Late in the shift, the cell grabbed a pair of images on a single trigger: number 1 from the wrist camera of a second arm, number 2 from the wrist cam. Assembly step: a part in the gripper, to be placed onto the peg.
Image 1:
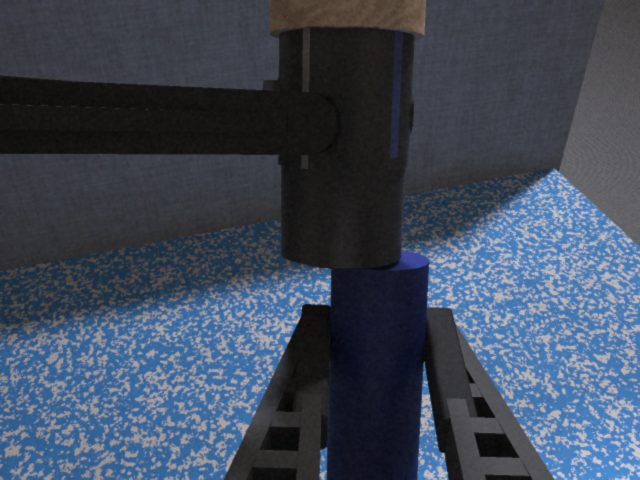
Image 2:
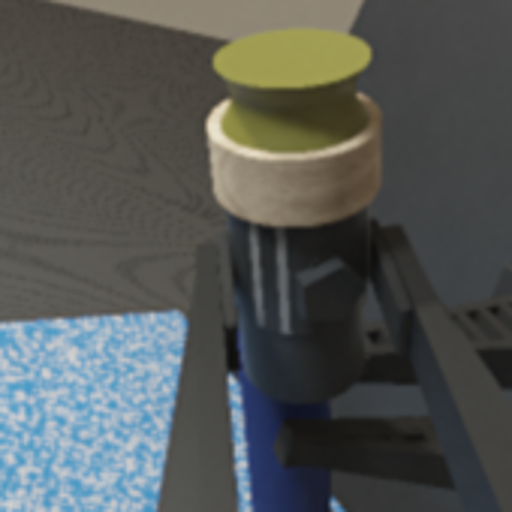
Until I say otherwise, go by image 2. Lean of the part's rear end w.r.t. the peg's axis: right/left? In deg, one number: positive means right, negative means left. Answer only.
0.0
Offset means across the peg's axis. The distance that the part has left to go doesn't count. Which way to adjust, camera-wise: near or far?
Far.
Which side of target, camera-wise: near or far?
Near.
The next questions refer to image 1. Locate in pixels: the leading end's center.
(340, 254)
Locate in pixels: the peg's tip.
(380, 258)
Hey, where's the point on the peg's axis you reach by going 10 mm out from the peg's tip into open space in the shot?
(382, 208)
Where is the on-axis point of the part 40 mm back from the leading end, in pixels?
(346, 42)
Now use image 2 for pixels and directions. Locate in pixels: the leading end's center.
(303, 361)
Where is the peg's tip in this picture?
(282, 341)
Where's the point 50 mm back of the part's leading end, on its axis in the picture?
(294, 135)
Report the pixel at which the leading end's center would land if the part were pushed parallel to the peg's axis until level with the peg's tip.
(303, 364)
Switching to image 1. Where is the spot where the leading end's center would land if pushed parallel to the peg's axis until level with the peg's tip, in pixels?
(340, 259)
